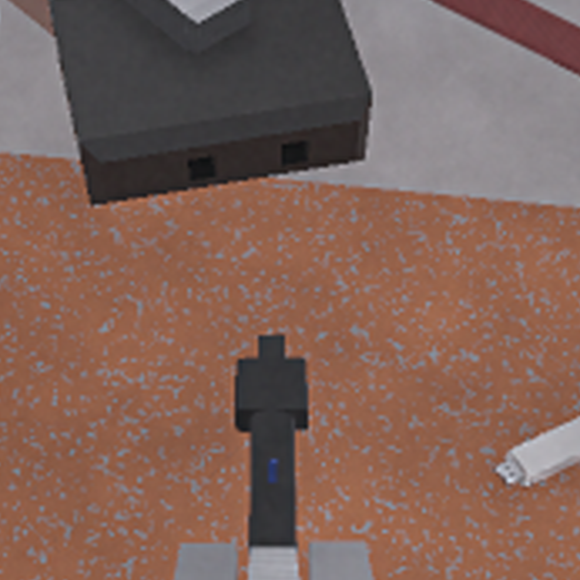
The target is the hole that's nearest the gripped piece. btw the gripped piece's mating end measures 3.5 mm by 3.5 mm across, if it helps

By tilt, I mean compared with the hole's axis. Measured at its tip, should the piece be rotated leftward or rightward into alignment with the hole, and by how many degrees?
Leftward, 10.0°
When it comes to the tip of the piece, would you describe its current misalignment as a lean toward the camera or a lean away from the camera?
Away
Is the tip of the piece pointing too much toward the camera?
No
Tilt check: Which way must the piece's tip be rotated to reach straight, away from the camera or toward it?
The tip must be rotated 15.9° toward the camera.
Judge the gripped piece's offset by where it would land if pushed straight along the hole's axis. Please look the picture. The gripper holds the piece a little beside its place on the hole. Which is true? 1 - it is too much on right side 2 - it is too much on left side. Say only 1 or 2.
1
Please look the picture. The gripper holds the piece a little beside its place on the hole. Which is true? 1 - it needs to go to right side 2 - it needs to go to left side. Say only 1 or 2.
2
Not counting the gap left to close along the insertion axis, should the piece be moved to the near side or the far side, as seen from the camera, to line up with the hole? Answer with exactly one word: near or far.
near
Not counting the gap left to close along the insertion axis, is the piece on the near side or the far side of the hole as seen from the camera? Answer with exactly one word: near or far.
far
